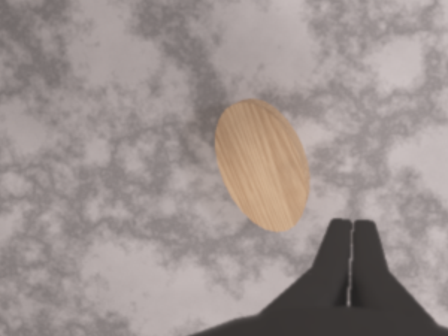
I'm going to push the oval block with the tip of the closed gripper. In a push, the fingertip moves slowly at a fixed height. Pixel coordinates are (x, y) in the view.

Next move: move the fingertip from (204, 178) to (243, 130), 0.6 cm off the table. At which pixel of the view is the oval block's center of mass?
(264, 163)

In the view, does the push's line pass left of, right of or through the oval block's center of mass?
Left of it

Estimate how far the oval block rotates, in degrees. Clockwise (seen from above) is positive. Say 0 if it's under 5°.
36
